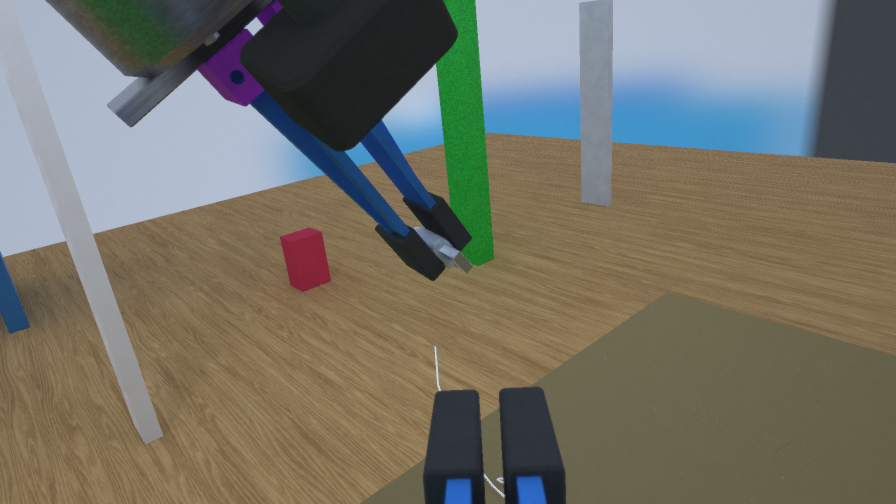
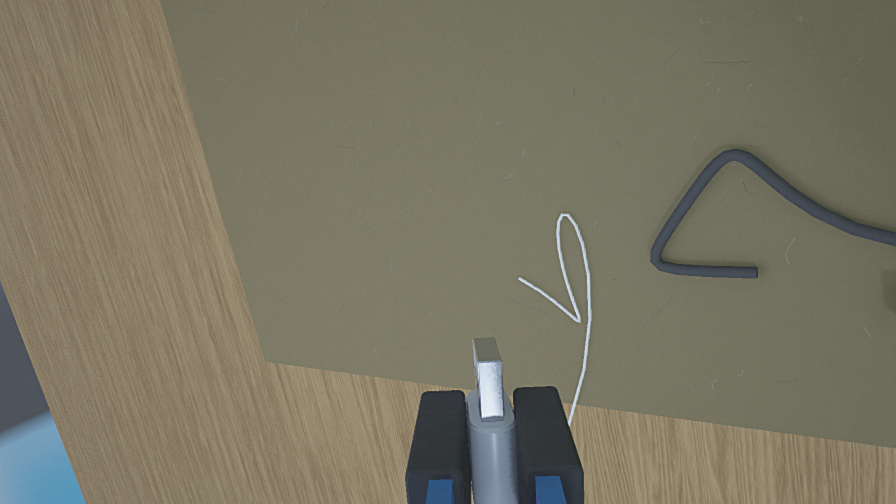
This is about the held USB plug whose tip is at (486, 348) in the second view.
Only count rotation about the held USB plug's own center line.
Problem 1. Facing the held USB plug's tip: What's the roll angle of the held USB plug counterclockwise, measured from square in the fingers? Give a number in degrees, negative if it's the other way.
4
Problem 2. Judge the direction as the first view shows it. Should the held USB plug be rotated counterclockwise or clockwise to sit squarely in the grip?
Clockwise
